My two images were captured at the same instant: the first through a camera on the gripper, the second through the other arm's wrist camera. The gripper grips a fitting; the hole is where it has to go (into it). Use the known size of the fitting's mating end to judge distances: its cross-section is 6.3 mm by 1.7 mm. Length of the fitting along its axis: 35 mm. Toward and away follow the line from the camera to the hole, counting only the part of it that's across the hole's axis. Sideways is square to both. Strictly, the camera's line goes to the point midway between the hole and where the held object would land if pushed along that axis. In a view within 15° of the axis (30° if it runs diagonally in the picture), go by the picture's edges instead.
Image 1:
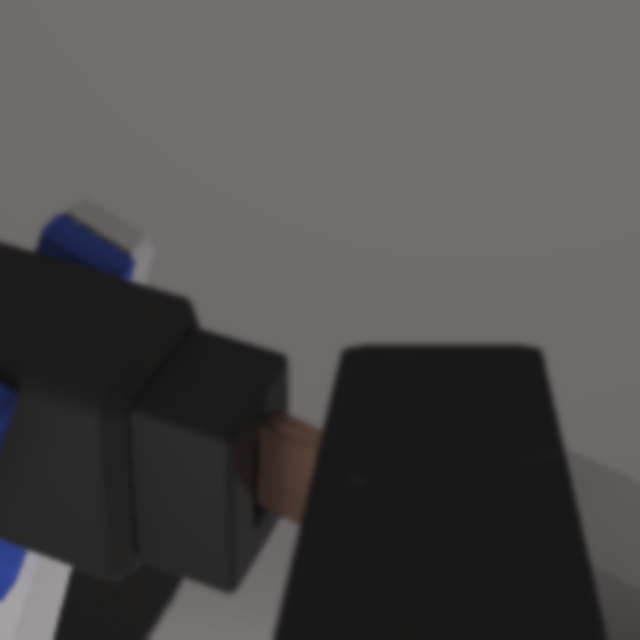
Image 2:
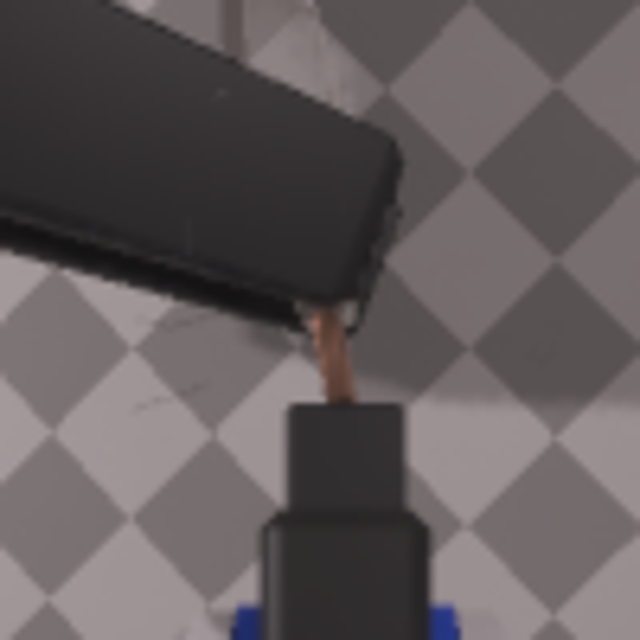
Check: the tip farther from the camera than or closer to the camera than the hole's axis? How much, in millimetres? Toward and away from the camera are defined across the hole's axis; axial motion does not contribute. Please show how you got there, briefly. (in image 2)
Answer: Image 2: tip at (342, 405), hole at (345, 409)
Image 1: tip at (267, 456), hole at (263, 474)
Let g be the gap along the axis, d the offset away from image 2's camera, and s the offset to the right in image 2
s ≈ -0.2 mm
In image 2 it looks 0.3 mm out along the axis: 1.0 g - 0.06 d = 0.3
In image 1 it looks -1.0 mm across the axis (down is positive): -0.65 d - 0.76 s = -1.0
Solving: g = 0.4 mm, d = 1.8 mm
Answer: farther, 1.8 mm

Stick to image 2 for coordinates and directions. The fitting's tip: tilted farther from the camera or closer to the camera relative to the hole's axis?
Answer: closer

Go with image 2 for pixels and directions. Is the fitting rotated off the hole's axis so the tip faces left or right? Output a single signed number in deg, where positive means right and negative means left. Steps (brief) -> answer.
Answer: Tip at (342, 405)
20 mm back along its center line: (292, 120)
If it were straight, that would be at (343, 113)
The difference has a component of 50.7 px left
At about 14.56 px/mm, that's 50.7 / 14.56 = 3.5 mm
Its back end leans asin(3.5 / 20) = 10° that way, so its tip points right
Answer: 10

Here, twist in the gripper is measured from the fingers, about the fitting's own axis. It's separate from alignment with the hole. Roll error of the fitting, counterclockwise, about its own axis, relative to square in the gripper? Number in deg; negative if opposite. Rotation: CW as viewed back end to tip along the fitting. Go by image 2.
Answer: -4
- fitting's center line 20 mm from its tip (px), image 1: (560, 599)
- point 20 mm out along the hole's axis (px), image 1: (576, 579)
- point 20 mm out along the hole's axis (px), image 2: (345, 113)
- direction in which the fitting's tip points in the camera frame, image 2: [0.17, 0.98, -0.14]
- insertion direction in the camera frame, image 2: [0.00, 0.99, -0.10]
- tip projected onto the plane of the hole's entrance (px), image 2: (342, 411)
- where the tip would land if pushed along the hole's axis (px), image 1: (261, 454)

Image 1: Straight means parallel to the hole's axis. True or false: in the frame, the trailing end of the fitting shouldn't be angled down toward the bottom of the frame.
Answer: True
